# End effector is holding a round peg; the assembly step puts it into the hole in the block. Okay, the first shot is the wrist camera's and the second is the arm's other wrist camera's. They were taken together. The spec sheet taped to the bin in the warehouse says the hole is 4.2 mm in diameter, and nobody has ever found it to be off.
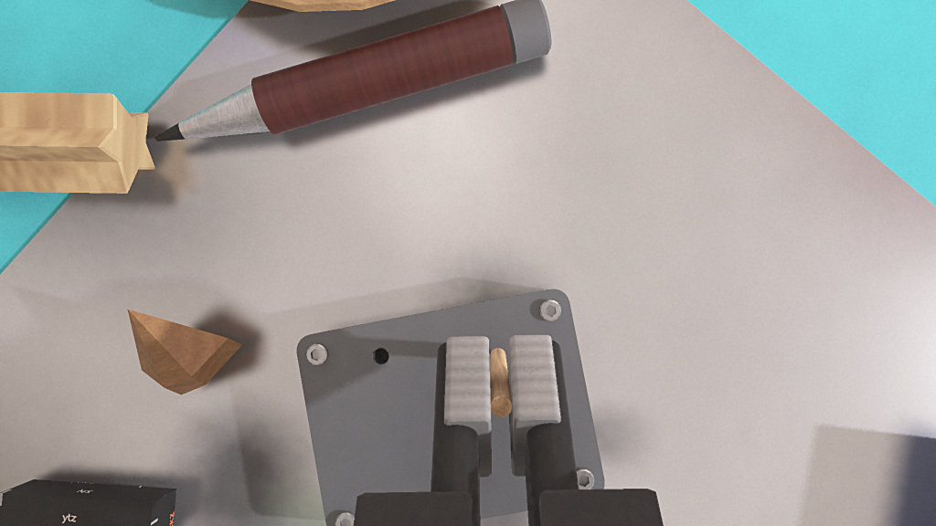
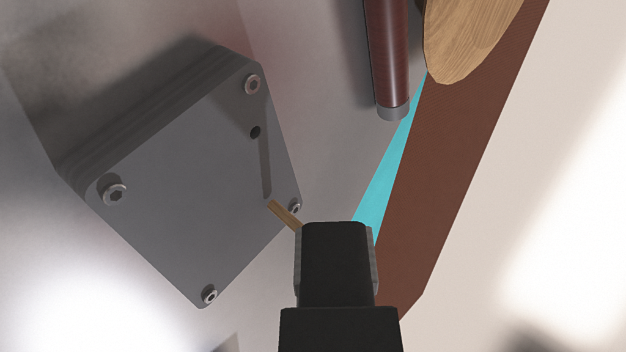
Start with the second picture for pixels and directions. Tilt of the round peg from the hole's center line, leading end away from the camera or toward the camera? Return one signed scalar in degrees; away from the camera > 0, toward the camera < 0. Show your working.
Leading end at (271, 204)
10 mm back along its center line: (289, 220)
If it were straight, that would be at (292, 218)
The difference has a component of 0.9 px toward the camera
At about 1.44 px/mm, that's 0.9 / 1.44 = 0.6 mm
Its rear end leans asin(0.6 / 10) = 3° that way, so its leading end points away from the camera
=> +3
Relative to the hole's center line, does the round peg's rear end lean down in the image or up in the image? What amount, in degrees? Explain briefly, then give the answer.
Leading end at (271, 204)
10 mm back along its center line: (289, 220)
If it were straight, that would be at (292, 218)
The difference has a component of 2.8 px down in the image
At about 2.98 px/mm, that's 2.8 / 2.98 = 0.9 mm
Its rear end leans asin(0.9 / 10) = 5° that way, so its leading end points up in the image
=> Down, 5°
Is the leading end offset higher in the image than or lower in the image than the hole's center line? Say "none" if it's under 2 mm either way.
Lower
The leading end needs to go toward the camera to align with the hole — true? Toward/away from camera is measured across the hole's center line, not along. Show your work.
Leading end at (271, 204), hole at (255, 132)
Gap along the axis ≈ 2.1 mm
Pushed straight in, it lands at (267, 201)
Its miss has a component of 47.2 px away from the camera
Scale that way ≈ 1.82 px/mm
Offset = 47.2 / 1.82 = 25.9 mm
=> Yes
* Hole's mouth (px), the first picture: (380, 356)
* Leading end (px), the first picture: (497, 355)
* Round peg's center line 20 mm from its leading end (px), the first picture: (499, 374)
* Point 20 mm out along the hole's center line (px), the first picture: (365, 364)
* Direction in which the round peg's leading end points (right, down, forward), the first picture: [0.03, -0.07, 1.00]
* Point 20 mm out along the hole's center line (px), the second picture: (305, 161)
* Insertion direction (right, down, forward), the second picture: [-0.75, -0.45, 0.48]
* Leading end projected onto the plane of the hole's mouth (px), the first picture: (497, 354)
